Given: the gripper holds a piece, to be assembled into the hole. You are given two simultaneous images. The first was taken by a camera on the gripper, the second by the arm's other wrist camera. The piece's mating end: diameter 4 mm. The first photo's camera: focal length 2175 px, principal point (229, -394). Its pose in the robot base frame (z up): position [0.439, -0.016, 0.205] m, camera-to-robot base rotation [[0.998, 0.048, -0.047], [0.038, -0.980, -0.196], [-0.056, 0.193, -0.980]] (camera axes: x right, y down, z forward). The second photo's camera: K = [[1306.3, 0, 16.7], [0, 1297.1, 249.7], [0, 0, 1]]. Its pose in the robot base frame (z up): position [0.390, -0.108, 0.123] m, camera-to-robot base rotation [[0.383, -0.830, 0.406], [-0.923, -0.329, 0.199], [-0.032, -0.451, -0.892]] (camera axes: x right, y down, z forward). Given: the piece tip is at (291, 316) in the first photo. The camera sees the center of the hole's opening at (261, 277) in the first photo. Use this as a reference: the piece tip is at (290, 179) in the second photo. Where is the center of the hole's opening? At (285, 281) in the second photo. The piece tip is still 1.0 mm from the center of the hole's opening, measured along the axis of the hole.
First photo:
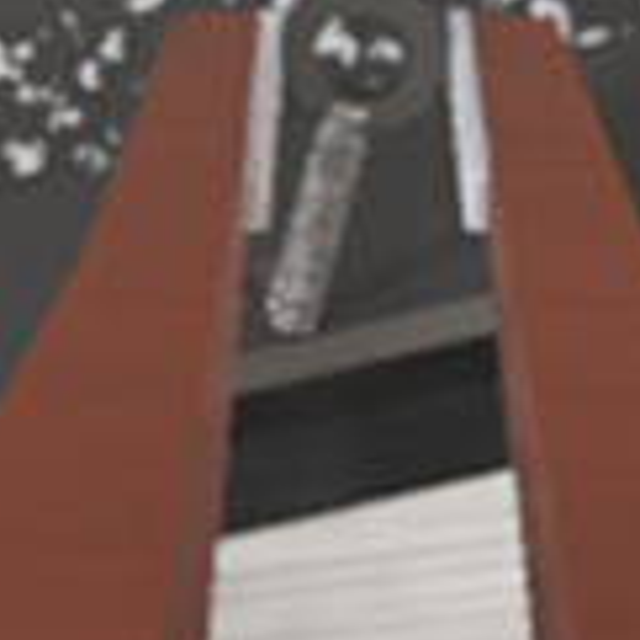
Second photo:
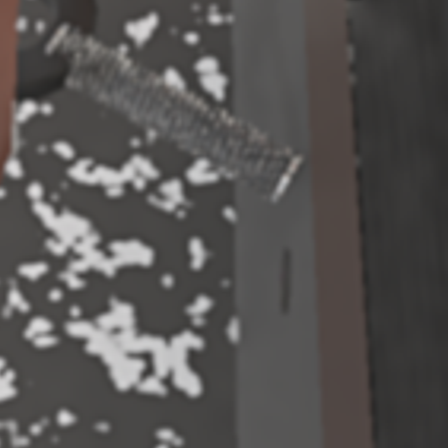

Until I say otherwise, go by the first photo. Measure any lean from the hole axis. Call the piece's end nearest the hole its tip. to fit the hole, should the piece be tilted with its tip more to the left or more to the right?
right
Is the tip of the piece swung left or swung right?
It's swung left.
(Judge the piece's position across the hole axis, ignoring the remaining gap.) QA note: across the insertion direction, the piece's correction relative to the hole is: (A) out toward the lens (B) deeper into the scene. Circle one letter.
B
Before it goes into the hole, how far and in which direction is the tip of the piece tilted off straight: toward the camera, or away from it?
10.0° away from the camera
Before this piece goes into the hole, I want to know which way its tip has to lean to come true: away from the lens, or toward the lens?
Toward the lens
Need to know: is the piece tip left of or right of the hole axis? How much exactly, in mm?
Right, 1 mm
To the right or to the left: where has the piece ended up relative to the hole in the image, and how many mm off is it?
To the right, 1 mm
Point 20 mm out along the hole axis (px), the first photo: (193, 63)
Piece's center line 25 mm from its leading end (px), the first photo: (367, 40)
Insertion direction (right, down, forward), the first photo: [0.29, 0.94, 0.17]
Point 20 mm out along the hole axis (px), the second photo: (22, 269)
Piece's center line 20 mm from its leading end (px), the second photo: (52, 45)
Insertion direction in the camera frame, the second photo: [1.00, 0.04, -0.06]
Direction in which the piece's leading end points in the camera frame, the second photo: [0.83, 0.51, -0.22]
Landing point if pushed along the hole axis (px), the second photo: (305, 180)
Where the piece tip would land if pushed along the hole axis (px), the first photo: (295, 327)
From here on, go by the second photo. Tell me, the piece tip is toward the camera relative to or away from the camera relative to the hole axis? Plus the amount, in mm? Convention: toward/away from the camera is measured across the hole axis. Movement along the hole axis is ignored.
Toward, 7 mm
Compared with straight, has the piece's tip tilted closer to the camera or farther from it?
Closer to the camera.
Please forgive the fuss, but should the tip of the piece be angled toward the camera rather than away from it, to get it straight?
No
